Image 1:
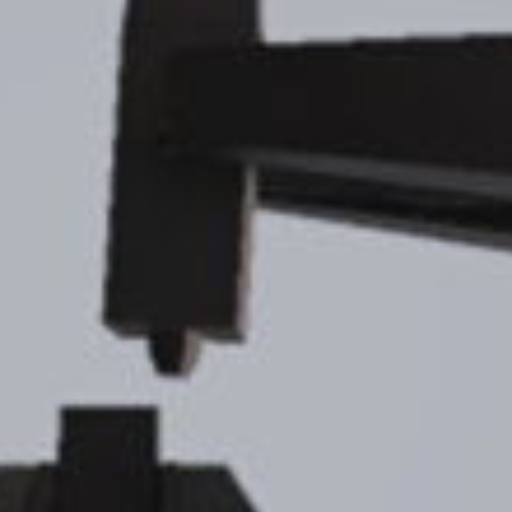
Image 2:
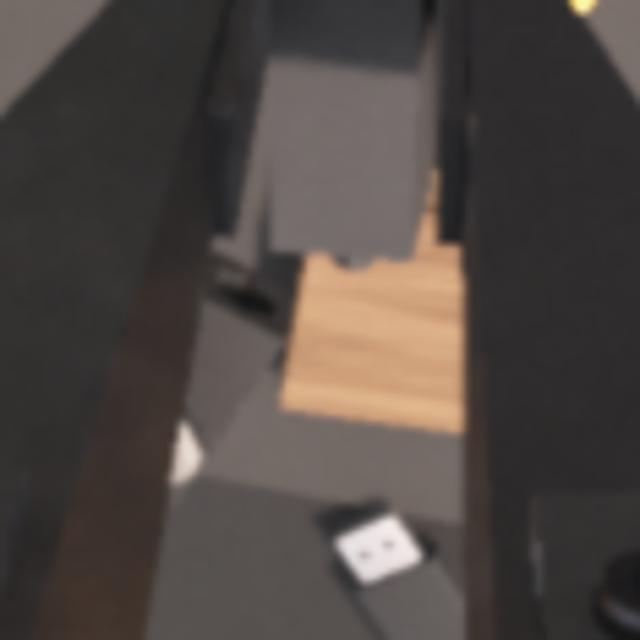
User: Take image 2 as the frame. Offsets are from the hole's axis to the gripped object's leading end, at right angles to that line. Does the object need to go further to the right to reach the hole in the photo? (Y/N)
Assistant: N
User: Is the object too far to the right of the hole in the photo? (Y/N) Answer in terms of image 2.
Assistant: Y
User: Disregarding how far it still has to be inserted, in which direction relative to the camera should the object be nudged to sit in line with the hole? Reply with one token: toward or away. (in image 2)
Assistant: away
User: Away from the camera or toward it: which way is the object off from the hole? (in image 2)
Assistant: toward
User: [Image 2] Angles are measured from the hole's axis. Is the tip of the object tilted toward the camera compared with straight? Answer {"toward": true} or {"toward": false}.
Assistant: {"toward": false}
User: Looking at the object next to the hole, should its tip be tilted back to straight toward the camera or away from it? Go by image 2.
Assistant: Its tip should be tilted back toward the camera.
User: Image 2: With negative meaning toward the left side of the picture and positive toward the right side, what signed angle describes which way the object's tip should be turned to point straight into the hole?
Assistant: -28°
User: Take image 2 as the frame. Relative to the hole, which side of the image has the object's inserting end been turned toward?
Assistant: Right
